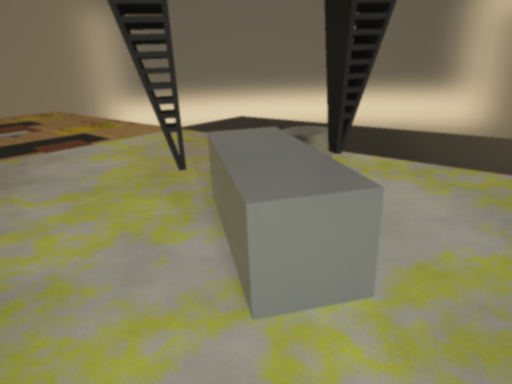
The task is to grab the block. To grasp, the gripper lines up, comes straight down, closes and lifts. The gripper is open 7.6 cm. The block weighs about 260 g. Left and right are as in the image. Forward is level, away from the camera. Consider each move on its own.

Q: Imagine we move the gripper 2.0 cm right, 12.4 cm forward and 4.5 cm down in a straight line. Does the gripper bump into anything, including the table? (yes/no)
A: yes

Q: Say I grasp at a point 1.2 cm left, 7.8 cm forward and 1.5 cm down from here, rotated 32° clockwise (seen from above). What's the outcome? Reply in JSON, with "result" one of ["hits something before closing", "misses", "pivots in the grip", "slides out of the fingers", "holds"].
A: {"result": "slides out of the fingers"}

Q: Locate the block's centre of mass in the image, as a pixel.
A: [267, 191]

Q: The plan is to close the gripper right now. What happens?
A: It's held firmly, and lifts cleanly.

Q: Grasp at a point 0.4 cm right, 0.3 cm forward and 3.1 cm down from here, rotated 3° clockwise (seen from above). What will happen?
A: It's held firmly, and lifts cleanly.

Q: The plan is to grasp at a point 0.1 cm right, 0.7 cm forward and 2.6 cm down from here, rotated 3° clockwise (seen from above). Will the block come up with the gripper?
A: Yes

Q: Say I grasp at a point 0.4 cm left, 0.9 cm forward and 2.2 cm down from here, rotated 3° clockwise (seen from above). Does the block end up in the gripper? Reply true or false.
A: true

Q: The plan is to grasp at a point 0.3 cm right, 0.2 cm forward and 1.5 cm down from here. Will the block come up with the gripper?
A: Yes

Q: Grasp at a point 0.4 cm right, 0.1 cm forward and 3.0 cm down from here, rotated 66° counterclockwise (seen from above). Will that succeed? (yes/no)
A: no
